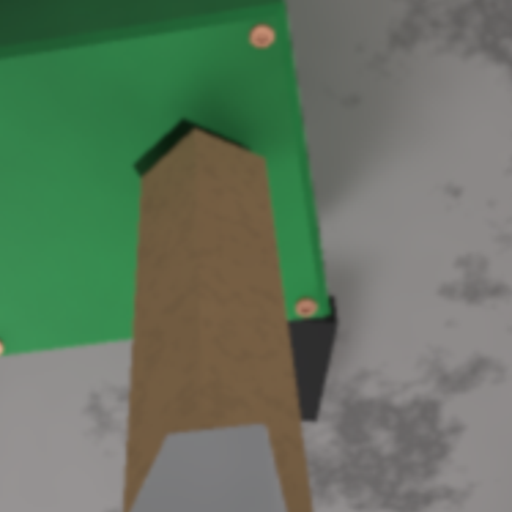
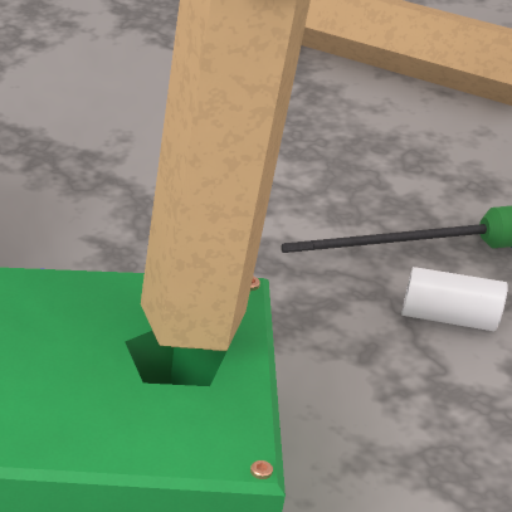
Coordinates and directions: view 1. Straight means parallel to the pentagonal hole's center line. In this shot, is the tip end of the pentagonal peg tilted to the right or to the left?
It's tilted to the left.
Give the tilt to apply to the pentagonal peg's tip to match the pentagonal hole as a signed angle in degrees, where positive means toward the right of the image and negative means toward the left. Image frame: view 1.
+2°
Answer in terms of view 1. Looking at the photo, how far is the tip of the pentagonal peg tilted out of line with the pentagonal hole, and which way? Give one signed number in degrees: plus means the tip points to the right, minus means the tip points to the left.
-2°
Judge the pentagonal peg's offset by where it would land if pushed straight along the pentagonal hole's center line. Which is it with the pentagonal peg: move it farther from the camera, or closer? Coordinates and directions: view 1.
Move it farther from the camera, 3 mm.
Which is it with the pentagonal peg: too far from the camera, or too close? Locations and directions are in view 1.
Too close to the camera, 3 mm.
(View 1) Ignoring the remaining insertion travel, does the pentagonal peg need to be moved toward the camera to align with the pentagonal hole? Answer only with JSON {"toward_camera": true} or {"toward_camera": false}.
{"toward_camera": false}
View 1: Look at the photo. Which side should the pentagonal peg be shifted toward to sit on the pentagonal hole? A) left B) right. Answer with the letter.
A
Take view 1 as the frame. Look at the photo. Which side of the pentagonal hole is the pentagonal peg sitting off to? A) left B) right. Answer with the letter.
B
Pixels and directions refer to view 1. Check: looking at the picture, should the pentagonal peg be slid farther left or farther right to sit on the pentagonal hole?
Farther left
